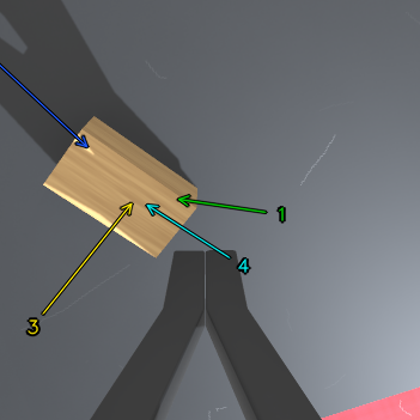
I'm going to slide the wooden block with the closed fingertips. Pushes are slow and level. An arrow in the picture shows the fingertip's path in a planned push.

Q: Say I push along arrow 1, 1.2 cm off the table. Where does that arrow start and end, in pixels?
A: From (265, 212) to (179, 199)

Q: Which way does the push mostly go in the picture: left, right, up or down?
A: left

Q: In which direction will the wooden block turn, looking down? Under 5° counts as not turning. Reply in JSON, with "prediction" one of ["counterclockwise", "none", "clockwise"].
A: {"prediction": "none"}
